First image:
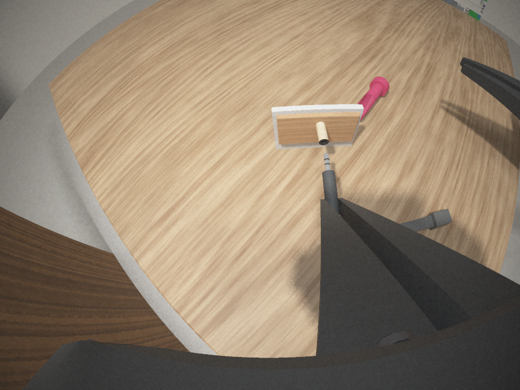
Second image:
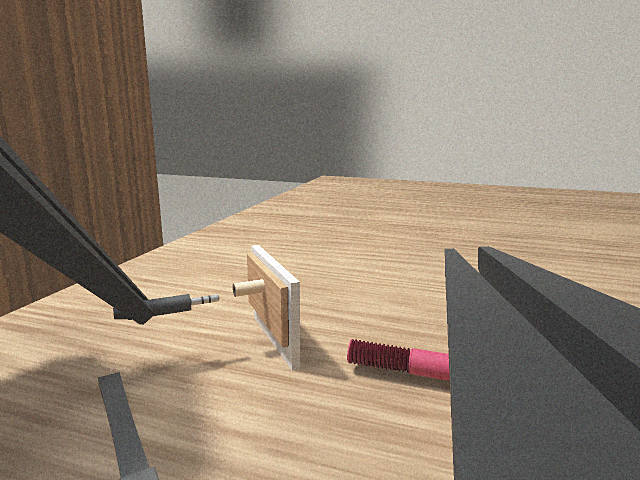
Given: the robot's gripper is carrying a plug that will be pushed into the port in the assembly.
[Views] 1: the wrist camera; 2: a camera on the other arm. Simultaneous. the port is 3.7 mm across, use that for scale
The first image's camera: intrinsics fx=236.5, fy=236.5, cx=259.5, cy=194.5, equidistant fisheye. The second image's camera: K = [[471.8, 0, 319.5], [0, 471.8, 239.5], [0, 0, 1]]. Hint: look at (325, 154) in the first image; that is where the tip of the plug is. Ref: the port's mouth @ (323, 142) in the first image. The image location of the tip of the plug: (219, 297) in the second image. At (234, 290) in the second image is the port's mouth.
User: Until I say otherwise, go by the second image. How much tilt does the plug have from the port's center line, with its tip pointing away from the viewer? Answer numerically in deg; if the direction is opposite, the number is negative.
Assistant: -2
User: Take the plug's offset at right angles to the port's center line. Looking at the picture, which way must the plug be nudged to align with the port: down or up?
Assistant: Up
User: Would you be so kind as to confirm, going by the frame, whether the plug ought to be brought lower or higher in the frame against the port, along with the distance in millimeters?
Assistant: Higher, 2.5 mm
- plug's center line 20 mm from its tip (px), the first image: (329, 181)
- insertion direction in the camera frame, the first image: [-0.01, -0.91, 0.40]
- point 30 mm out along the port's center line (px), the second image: (172, 299)
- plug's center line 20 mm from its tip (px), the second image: (177, 304)
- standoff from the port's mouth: 7.9 mm
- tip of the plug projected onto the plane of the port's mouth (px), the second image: (234, 295)
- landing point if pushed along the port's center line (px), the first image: (324, 144)
